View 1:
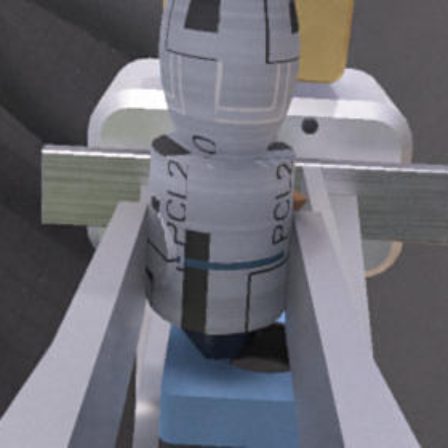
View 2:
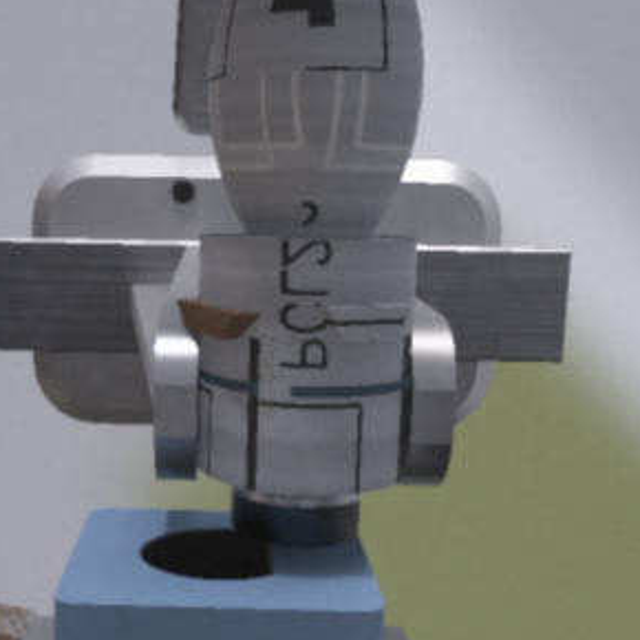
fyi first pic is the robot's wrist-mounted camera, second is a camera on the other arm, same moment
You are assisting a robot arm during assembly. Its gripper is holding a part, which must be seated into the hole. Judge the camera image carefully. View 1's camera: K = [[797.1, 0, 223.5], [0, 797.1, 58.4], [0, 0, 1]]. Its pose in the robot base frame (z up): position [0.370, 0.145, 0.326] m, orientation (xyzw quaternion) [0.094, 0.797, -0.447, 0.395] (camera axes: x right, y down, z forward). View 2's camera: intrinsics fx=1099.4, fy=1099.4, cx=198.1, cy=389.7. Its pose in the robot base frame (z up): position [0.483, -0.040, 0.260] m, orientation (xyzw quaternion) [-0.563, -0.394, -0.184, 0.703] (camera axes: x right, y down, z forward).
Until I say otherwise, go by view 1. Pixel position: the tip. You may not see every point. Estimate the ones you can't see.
[213, 336]
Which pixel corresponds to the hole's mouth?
[263, 344]
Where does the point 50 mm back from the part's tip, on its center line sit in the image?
[229, 14]
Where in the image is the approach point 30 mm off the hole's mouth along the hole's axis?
[275, 160]
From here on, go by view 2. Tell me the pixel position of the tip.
[296, 526]
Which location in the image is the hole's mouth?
[219, 552]
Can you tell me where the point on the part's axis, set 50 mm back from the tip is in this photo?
[314, 28]
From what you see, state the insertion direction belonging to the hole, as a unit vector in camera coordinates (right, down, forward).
[-0.02, 0.98, 0.18]
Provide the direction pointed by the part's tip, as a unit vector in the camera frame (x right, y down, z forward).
[-0.02, 0.98, 0.18]
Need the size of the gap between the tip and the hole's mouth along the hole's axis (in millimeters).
2.2 mm
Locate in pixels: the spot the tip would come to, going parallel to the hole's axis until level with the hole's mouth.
[296, 547]
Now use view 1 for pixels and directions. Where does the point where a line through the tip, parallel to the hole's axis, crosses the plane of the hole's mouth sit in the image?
[212, 350]
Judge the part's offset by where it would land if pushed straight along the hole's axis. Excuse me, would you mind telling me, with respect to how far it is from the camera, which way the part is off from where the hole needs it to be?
Too near the camera
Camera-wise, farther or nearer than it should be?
Nearer
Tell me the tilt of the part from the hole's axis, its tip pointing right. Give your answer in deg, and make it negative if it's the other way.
0
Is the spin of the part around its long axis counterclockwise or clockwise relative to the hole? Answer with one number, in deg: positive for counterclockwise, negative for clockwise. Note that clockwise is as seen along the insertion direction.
26
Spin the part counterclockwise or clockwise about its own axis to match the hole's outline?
Clockwise
